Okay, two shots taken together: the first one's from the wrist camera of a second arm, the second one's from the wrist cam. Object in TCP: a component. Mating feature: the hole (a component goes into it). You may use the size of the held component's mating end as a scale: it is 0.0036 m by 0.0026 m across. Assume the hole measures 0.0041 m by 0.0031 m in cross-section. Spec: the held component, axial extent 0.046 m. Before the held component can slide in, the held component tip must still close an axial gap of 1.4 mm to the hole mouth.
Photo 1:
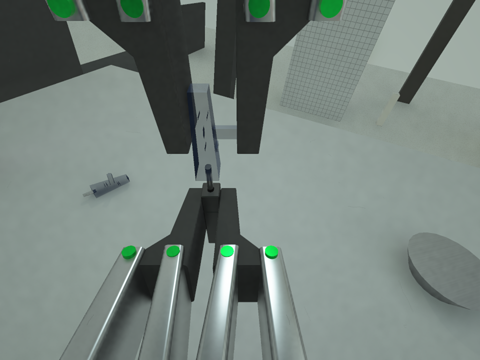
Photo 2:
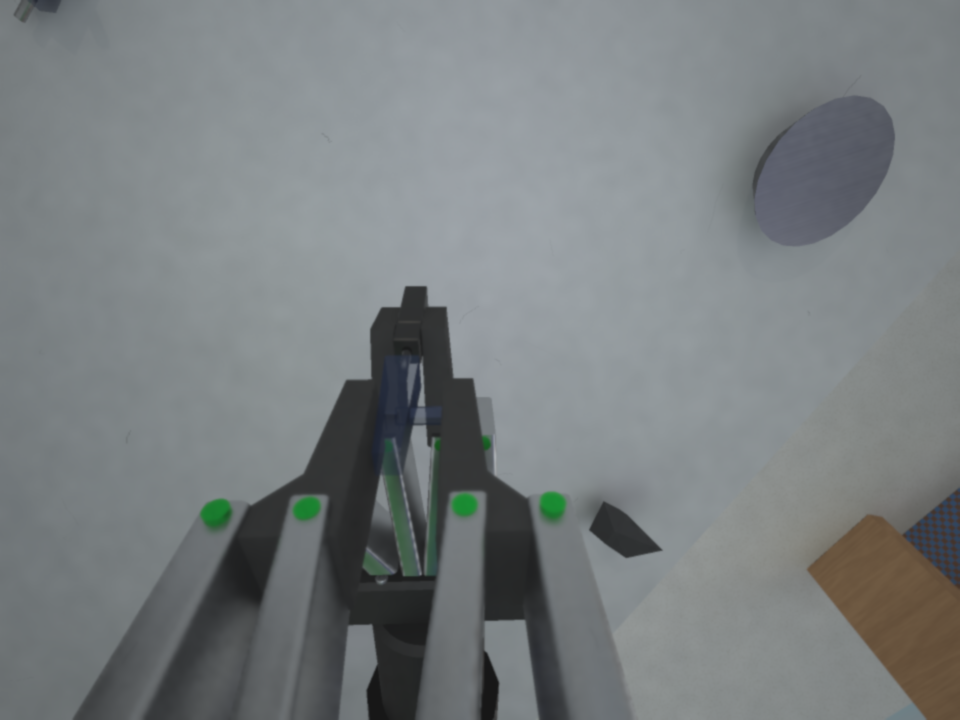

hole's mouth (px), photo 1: [210, 189]
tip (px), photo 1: [210, 187]
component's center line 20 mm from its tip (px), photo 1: [206, 151]
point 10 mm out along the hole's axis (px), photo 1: [208, 173]
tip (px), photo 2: [406, 354]
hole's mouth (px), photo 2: [407, 352]
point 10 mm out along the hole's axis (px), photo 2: [403, 370]
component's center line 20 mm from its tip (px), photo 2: [399, 394]
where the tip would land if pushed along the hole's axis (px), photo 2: [407, 352]
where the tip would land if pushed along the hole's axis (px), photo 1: [210, 189]
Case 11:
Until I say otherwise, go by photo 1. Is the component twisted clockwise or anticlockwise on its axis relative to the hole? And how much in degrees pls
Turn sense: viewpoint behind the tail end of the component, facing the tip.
0.0°
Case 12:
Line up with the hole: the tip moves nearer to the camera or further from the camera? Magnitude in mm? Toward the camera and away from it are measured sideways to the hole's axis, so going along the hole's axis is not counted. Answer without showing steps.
0.0 mm
